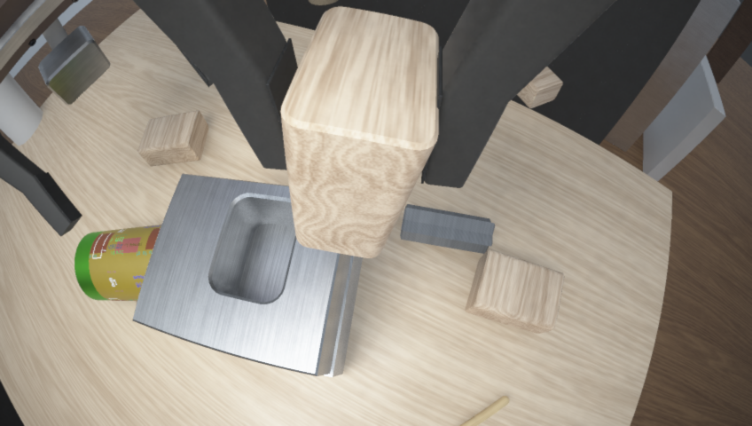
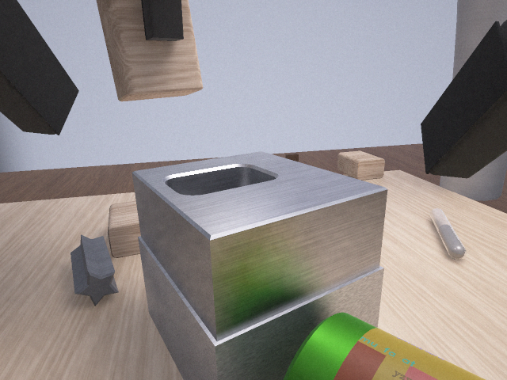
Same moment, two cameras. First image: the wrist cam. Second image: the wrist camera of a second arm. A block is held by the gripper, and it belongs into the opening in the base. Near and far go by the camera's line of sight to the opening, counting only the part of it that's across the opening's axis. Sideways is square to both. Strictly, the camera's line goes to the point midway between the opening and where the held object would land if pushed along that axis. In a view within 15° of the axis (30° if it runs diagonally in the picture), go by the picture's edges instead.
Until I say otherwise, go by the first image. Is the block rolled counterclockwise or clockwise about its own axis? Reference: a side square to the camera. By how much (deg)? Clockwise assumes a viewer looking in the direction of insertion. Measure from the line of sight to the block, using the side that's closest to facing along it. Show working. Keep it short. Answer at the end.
Across its leading end, its midline runs from [309, 190] to [385, 204]
Square to the camera, that would run from [309, 190] to [385, 203]
So it's rolled about 1° clockwise
Answer: 1° clockwise
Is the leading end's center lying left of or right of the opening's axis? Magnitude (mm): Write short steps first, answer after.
Leading end at [347, 197], opening at [254, 245]
Gap along the axis ≈ 35.3 mm
Pushed straight in, it lands at [354, 237]
Its miss has a component of 91.1 px right
Scale that way ≈ 2.39 px/mm
Offset = 91.1 / 2.39 = 38.1 mm
Answer: 38.1 mm right
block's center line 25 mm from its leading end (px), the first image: [355, 150]
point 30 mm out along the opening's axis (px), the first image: [226, 215]
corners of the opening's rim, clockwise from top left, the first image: [236, 193], [302, 202], [277, 304], [206, 288]
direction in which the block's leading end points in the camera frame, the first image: [-0.16, 0.44, 0.89]
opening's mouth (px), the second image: [220, 177]
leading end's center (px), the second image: [161, 95]
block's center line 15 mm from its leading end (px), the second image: [155, 64]
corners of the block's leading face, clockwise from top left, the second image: [119, 101], [130, 95], [204, 88], [186, 95]
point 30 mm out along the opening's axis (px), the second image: [216, 109]
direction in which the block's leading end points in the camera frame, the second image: [0.15, 0.97, 0.20]
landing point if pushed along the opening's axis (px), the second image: [168, 163]
